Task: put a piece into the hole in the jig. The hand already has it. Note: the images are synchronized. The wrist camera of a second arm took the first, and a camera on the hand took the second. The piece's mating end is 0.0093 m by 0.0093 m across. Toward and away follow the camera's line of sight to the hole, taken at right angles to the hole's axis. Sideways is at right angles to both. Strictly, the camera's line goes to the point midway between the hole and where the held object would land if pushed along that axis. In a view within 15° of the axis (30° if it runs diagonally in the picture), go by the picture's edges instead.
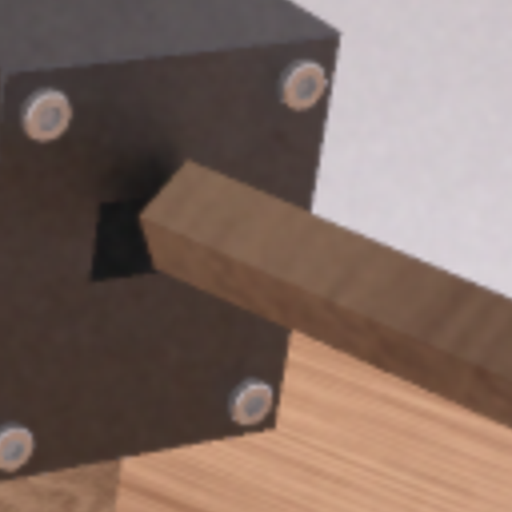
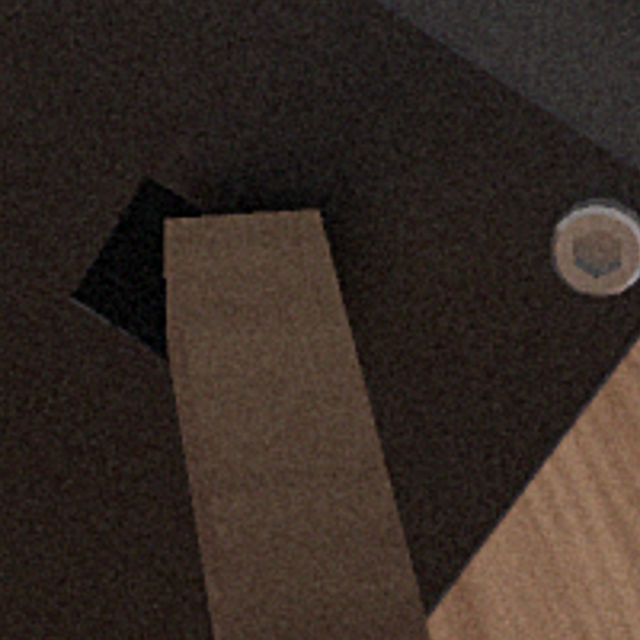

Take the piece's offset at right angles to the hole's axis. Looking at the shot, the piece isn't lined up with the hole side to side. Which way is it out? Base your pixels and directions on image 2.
Right
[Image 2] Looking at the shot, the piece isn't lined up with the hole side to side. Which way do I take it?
Left
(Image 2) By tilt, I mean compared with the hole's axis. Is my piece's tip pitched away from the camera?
No.
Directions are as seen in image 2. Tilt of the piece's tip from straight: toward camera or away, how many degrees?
Toward, 2.3°
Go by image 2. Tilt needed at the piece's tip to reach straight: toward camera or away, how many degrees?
Away, 2.3°
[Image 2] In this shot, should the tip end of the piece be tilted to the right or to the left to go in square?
It should be tilted to the right.
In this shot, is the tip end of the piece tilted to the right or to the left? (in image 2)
It's tilted to the left.
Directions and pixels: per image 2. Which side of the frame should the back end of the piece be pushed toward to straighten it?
Left
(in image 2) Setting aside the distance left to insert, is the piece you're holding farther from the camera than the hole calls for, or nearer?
Nearer
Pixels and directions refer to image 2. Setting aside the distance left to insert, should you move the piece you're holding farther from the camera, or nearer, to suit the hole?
Farther
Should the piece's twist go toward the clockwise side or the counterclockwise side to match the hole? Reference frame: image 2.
clockwise
